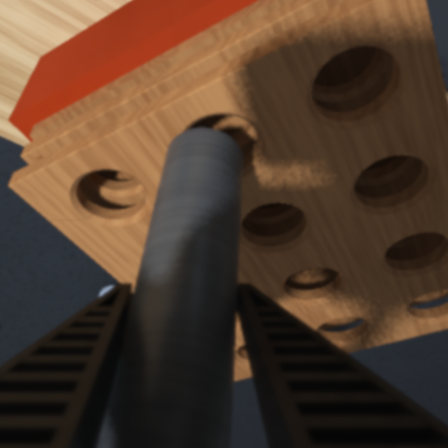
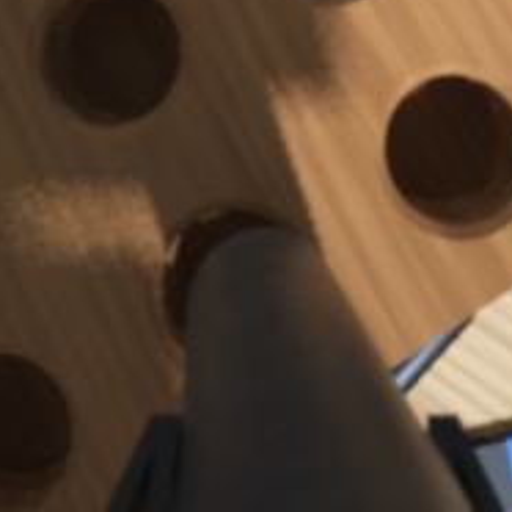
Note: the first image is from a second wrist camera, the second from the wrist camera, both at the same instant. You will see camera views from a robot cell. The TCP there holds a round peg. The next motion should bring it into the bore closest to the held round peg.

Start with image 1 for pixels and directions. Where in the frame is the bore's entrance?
(220, 150)
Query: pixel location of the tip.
(204, 159)
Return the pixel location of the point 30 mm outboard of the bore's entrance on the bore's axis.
(226, 213)
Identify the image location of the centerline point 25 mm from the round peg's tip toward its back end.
(196, 214)
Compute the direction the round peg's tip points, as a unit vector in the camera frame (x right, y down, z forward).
[0.12, -0.69, 0.72]
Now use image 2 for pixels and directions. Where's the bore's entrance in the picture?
(232, 292)
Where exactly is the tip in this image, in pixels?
(263, 308)
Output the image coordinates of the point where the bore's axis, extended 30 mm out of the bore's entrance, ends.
(215, 358)
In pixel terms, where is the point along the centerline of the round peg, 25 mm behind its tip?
(277, 364)
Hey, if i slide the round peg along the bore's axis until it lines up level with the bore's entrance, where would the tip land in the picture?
(265, 297)
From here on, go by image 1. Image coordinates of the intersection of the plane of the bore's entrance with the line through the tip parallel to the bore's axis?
(203, 148)
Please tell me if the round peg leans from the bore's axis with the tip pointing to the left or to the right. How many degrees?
6.8° right
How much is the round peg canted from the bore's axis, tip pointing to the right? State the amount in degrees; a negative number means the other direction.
6.8
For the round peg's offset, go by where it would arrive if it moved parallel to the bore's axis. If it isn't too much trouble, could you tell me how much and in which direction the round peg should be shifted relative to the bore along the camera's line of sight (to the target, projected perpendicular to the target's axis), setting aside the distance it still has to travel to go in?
1.4 mm away from the camera
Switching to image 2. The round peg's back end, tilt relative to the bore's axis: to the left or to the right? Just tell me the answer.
Right
